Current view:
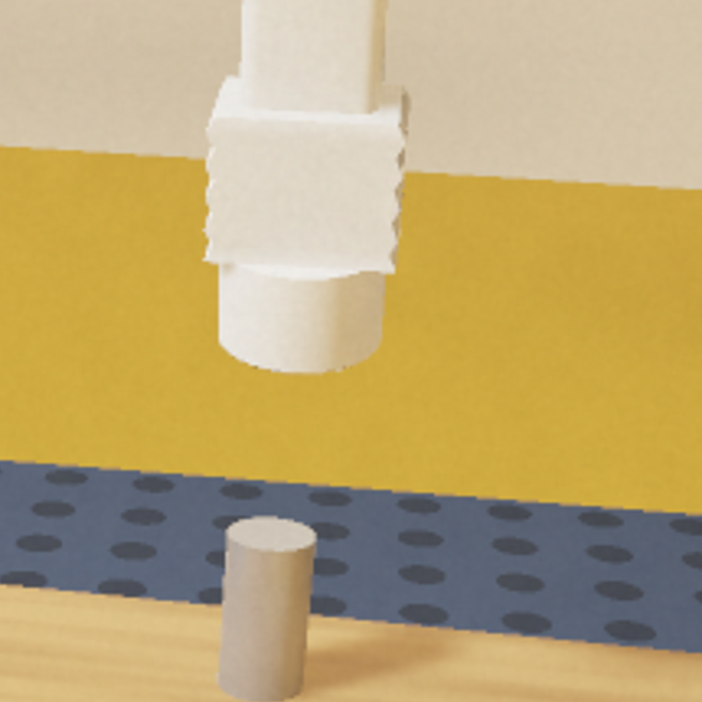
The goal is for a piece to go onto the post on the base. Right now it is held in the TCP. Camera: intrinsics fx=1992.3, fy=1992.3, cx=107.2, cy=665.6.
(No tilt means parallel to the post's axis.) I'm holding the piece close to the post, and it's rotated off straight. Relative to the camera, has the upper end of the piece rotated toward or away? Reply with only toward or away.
toward

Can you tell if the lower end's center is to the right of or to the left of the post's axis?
right

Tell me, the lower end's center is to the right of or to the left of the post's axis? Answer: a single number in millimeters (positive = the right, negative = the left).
1.1

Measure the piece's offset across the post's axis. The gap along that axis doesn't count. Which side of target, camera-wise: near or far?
Near.

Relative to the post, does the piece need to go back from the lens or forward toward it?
Back from the lens, 12.5 mm.
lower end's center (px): (299, 337)
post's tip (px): (271, 534)
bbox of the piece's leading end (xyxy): [218, 300, 380, 375]
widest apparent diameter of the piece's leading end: 163 px
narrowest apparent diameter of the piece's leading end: 75 px
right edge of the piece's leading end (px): (380, 340)
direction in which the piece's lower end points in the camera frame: [0.01, 0.80, 0.60]
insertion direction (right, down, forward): [-0.04, 0.90, 0.44]
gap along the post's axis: 24.3 mm
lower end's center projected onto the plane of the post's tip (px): (279, 583)
